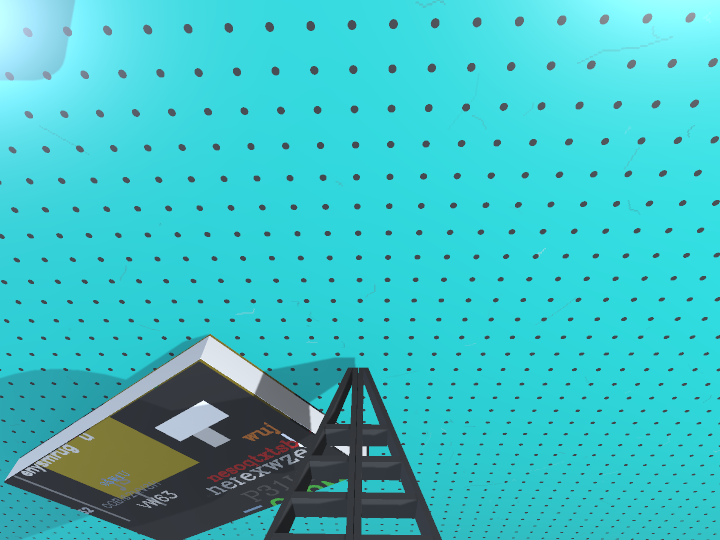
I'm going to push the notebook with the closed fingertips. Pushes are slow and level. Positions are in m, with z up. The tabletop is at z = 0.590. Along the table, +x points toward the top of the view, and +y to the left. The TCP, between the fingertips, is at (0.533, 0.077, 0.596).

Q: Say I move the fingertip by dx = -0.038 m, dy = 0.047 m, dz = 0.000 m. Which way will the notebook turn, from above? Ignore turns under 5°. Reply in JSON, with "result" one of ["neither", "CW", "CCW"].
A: {"result": "neither"}

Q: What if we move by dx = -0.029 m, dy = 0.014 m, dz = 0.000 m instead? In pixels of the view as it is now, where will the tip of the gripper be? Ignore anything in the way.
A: (323, 420)

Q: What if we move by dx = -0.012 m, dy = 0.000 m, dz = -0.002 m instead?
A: (358, 390)

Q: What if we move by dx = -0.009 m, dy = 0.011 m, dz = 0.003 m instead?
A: (326, 395)

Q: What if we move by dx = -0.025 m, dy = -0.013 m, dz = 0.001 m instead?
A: (392, 418)
